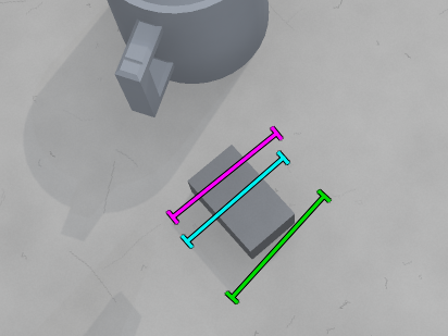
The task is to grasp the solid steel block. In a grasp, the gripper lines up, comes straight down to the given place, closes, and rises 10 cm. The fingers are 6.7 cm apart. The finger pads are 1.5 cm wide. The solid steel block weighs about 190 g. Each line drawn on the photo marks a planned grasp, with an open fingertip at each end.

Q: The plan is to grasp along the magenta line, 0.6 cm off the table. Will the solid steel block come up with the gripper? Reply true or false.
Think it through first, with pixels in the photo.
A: Open fingertips: (172, 217) and (276, 133)
Way in: clear.
The fingers overlap it by 1.3 cm from their tips.
Width at the pads: 2.8 cm
Once gripped, the pads press on it head-on.
Weight: about 190 g
Center of mass: (242, 202), 1.9 cm horizontally from the middle of where it's gripped
The pads can hold that.
Answer: true
